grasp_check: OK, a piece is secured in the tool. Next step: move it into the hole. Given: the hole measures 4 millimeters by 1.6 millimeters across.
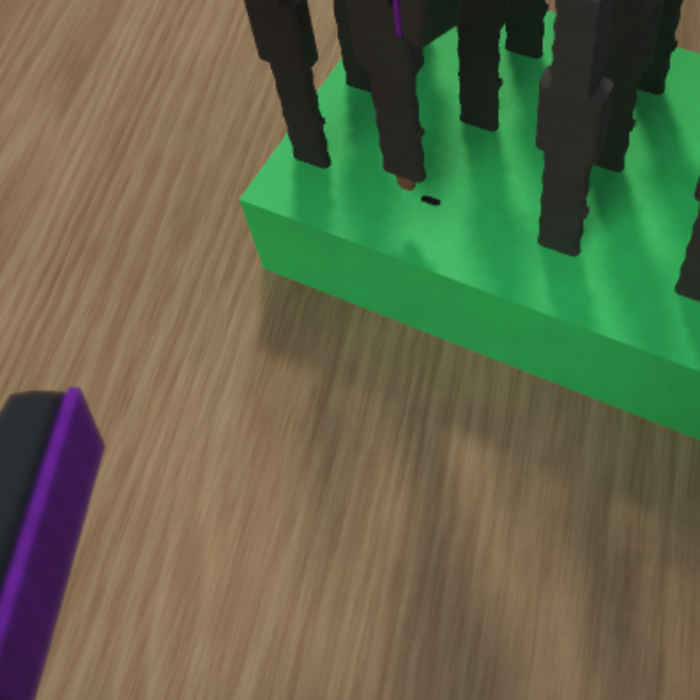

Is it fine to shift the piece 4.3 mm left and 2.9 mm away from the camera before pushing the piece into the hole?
No. That move goes the wrong way. Move the piece 4.3 mm right and 2.9 mm away from the camera. Then push it straight in.

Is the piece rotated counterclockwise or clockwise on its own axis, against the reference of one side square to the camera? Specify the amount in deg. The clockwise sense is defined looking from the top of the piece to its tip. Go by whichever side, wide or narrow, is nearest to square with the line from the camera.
34.0 degrees clockwise
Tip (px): (406, 187)
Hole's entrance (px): (430, 200)
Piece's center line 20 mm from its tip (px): (396, 109)
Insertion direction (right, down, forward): [0.07, 0.46, 0.88]
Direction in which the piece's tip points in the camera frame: [0.09, 0.44, 0.89]
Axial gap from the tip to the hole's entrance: 7.8 mm
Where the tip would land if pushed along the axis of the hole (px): (409, 214)
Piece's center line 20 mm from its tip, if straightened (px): (397, 107)
